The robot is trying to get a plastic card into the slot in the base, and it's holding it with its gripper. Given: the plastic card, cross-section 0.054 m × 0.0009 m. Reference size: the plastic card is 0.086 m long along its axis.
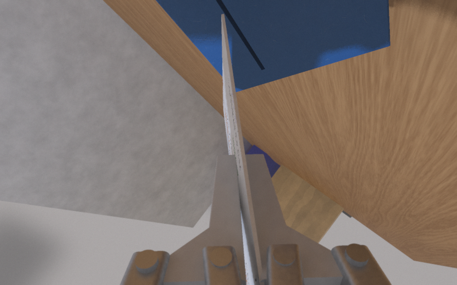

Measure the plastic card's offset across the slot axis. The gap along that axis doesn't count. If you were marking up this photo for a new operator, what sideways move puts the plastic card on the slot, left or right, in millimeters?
Right, 6.5 mm
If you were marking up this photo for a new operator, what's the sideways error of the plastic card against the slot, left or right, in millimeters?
Left, 6.5 mm
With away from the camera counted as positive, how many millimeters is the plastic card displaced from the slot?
6.6 mm
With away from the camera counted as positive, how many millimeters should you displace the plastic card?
-6.6 mm
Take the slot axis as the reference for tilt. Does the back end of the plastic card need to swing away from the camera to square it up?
Yes
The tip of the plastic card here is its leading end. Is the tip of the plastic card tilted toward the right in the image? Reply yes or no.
no
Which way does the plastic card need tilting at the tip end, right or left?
Right
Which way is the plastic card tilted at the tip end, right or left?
Left
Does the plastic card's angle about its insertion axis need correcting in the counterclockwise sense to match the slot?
Yes.
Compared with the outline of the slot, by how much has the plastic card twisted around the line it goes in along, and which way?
Clockwise, 27°.
